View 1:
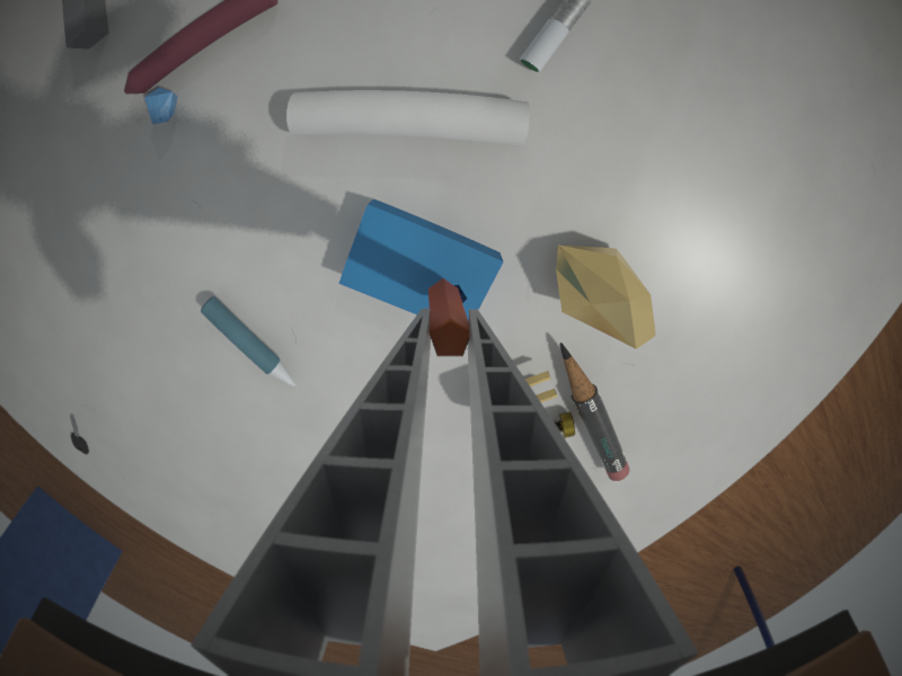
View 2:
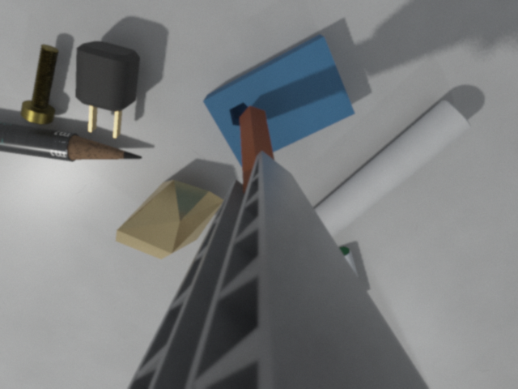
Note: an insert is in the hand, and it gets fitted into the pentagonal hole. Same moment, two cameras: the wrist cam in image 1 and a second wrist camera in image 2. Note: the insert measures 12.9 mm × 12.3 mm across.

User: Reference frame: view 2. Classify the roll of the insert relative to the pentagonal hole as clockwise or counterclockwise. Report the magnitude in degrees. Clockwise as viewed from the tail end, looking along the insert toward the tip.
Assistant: counterclockwise, 23°
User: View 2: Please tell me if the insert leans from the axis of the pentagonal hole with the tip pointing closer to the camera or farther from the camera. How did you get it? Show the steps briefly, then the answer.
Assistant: Tip at (253, 117)
30 mm back along its center line: (256, 147)
If it were straight, that would be at (250, 137)
The difference has a component of 8.6 px farther from the camera
At about 2.24 px/mm, that's 8.6 / 2.24 = 3.8 mm
Its tail end leans asin(3.8 / 30) = 7° that way, so its tip points closer to the camera
Answer: closer
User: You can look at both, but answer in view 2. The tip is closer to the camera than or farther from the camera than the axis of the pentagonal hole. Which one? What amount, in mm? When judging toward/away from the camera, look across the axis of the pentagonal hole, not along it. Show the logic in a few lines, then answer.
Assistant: View 2: tip at (253, 117), pentagonal hole at (241, 115)
View 1: tip at (443, 292), pentagonal hole at (452, 297)
Let g be the gap along the axis, d the offset away from view 2's camera, and s the offset to the right in view 2
s ≈ 5.9 mm
In view 2 it looks -0.4 mm out along the axis: 0.28 g + 0.96 d - 0.05 s = -0.4
In view 1 it looks -2.0 mm out along the axis: 0.38 g - 0.44 d - 0.81 s = -2.0
Solving: g = 5.4 mm, d = -1.7 mm
Answer: closer, 1.7 mm
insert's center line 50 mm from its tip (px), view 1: (448, 326)
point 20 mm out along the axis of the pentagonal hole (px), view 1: (452, 315)
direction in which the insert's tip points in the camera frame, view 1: [-0.05, -0.33, 0.94]
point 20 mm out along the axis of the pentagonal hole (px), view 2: (239, 127)
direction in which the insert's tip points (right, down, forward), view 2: [-0.07, -0.58, 0.81]
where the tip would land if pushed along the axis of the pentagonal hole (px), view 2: (253, 114)
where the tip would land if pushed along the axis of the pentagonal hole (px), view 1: (443, 288)
